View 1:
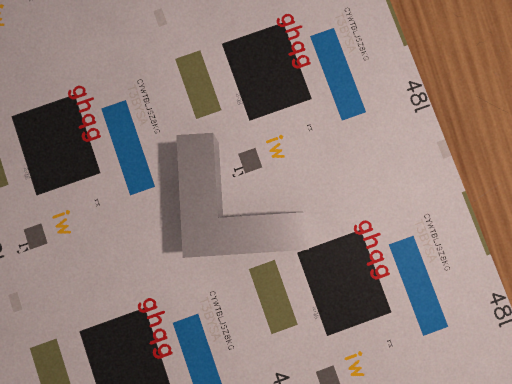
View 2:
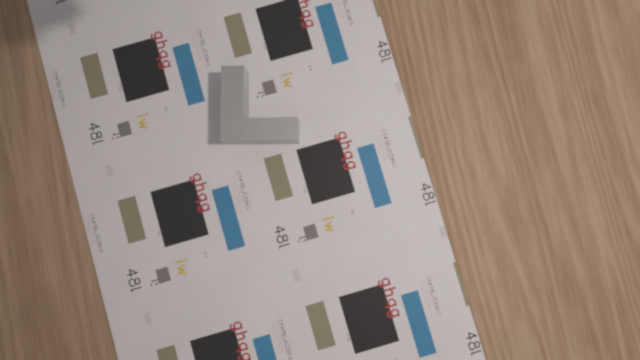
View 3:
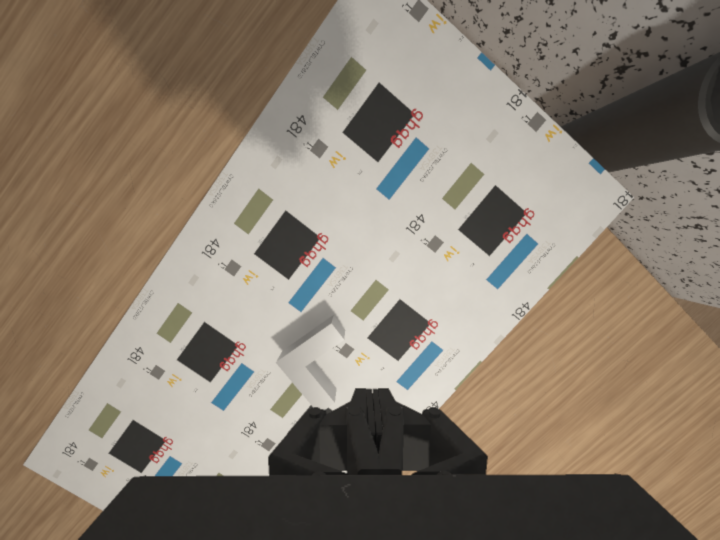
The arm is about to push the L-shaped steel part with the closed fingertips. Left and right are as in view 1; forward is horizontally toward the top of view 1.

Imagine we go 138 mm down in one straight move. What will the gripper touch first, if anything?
Nothing
